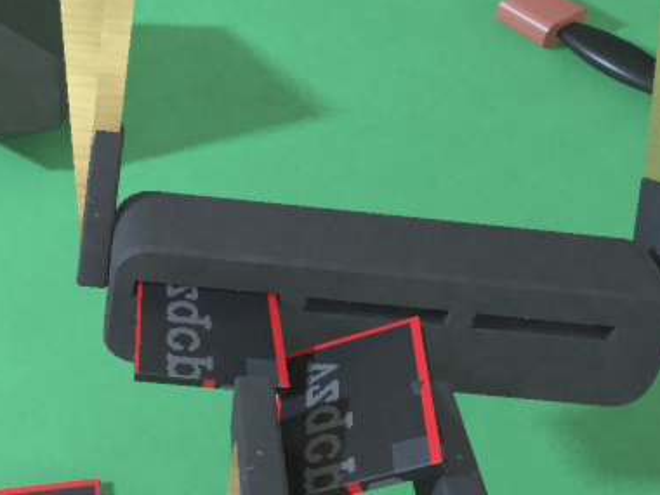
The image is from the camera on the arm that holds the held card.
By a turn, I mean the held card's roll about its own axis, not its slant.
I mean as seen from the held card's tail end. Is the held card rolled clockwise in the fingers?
No
